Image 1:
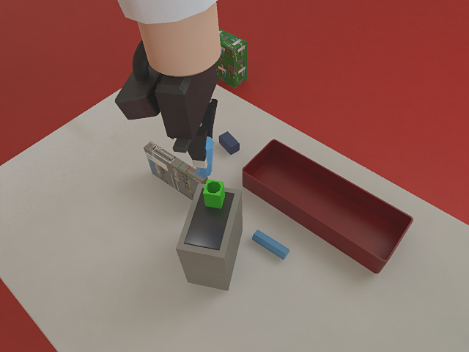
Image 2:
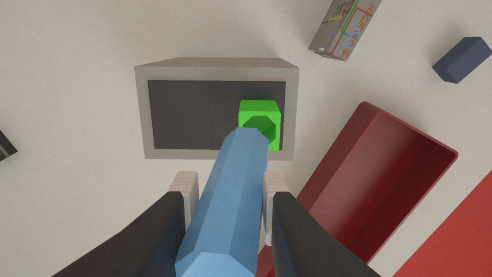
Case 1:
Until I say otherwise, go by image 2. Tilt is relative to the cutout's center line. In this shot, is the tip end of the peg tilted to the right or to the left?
It's tilted to the right.
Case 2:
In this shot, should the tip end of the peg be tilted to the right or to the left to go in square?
It should be tilted to the left.
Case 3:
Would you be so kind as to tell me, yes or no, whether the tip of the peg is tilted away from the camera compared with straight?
No
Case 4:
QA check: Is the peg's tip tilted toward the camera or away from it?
The tip is tilted 8° toward the camera.
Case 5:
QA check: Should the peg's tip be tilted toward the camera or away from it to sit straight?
The tip should be tilted 8° away from the camera.
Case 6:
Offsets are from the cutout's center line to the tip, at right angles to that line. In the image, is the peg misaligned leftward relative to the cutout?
Yes
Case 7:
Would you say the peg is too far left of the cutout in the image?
Yes
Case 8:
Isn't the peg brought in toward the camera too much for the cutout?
Yes
